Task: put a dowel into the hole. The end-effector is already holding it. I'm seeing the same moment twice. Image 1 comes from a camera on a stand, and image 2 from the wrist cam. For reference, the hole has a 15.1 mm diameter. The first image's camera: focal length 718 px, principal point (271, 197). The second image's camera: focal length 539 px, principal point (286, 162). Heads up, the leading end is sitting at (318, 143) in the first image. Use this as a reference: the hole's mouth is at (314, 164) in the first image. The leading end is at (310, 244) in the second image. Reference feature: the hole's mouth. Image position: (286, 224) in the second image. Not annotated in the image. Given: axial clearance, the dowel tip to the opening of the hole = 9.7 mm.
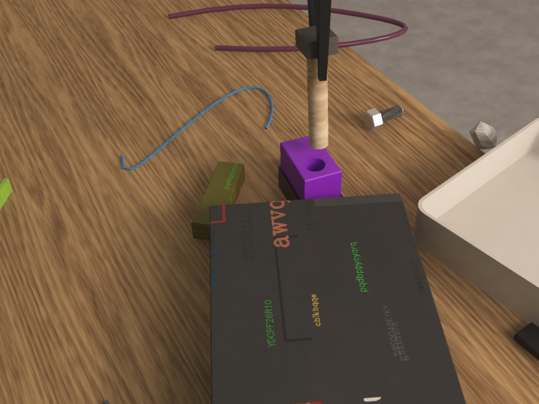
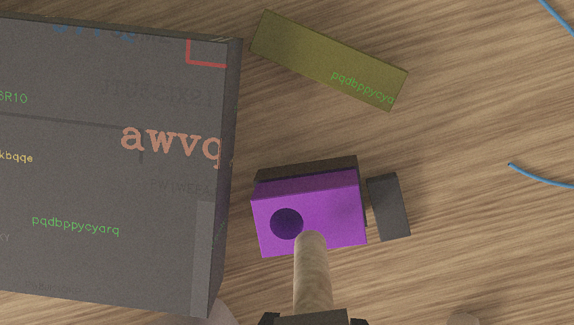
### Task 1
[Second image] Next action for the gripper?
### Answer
Tilt the dowel's back end 3° left, pivoting on its leading end. Shift the dowel 11.3 mm left and 3.9 mm toward the camera. Then guide it straight in.
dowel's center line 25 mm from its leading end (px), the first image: (318, 113)
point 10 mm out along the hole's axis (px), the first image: (314, 153)
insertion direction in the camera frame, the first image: [0.03, 0.75, 0.67]
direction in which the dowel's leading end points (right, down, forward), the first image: [0.06, 0.77, 0.63]
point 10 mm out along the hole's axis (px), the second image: (284, 233)
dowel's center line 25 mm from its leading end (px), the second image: (311, 270)
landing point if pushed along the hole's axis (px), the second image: (310, 235)
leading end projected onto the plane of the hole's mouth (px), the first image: (318, 154)
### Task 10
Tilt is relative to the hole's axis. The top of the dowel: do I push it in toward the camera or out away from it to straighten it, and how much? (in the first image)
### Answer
In toward the camera, 2 degrees
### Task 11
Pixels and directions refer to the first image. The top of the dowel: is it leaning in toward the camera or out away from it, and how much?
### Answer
Out away from the camera, 2 degrees
